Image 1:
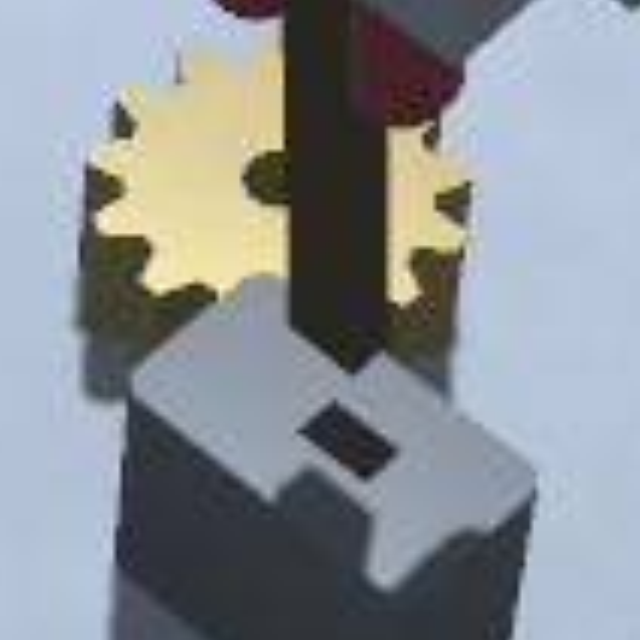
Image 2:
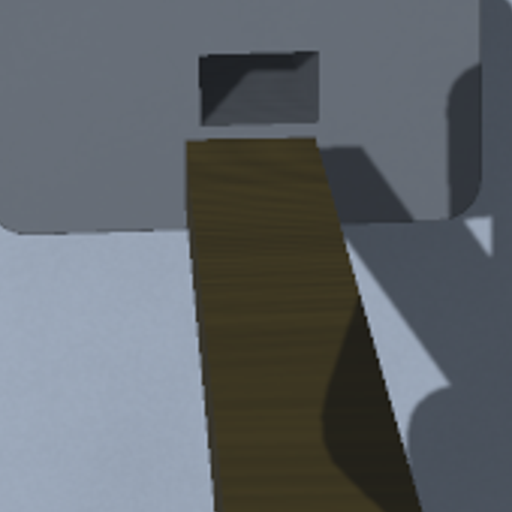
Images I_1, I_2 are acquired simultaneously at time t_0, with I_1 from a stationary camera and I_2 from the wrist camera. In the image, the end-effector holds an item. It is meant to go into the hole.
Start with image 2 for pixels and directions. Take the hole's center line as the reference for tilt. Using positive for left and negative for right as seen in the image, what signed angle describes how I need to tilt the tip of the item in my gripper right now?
2°

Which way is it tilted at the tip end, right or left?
right

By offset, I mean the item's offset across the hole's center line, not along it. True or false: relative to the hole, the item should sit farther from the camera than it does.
False

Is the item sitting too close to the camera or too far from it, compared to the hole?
Too far

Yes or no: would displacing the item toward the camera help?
Yes

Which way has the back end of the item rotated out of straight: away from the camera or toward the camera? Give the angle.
Away from the camera, 7°

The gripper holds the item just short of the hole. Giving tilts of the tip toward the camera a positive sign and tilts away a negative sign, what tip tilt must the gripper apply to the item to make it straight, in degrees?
-7°

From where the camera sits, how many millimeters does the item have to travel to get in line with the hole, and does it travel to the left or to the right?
2.8 mm, to the right

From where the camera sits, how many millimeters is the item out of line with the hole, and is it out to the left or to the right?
2.8 mm, to the left
